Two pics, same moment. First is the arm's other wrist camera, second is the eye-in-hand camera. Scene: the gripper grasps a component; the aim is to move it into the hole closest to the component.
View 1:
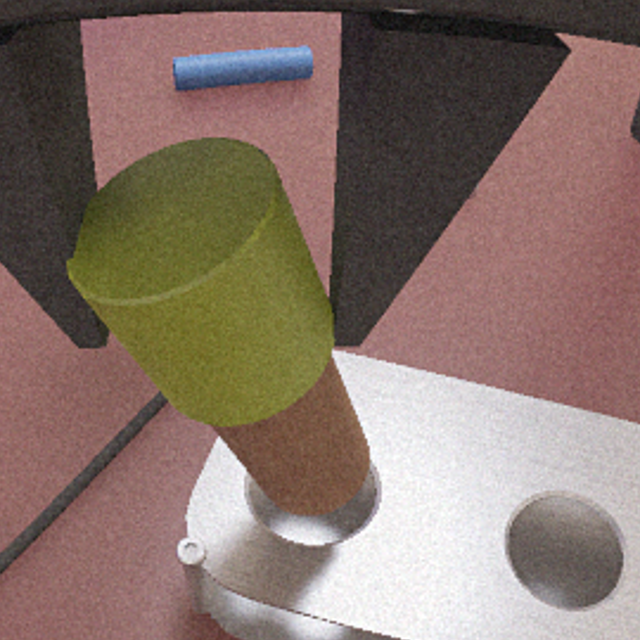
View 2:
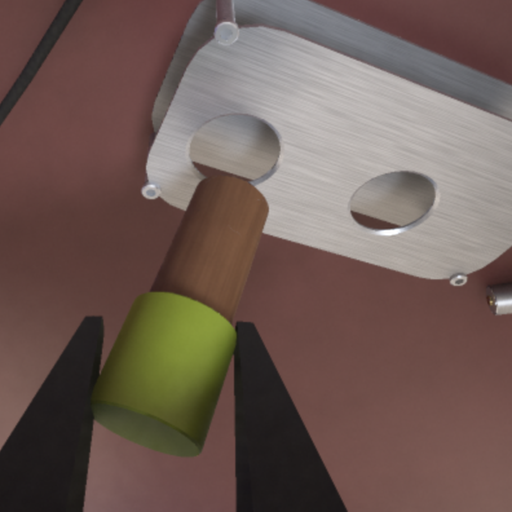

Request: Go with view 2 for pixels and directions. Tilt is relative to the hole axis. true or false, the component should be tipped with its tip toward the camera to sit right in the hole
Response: false
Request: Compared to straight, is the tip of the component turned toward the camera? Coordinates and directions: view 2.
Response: Yes
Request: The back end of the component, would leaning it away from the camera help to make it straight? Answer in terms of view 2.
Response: No
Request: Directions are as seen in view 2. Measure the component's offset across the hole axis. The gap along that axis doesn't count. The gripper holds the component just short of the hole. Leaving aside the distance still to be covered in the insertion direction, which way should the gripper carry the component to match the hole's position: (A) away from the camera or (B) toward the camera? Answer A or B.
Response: B
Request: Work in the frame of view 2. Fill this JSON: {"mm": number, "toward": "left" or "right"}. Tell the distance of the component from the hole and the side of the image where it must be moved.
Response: {"mm": 1.2, "toward": "right"}
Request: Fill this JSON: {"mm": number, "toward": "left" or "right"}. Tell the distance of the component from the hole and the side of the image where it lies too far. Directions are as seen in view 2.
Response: {"mm": 1.2, "toward": "left"}
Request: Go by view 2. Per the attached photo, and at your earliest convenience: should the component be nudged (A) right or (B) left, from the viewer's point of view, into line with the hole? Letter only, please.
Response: A
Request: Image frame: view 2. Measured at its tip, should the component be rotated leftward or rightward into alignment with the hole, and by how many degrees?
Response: Leftward, 19°
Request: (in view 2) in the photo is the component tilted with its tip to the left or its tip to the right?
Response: right
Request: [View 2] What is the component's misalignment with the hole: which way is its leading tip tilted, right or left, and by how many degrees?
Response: Right, 19 degrees
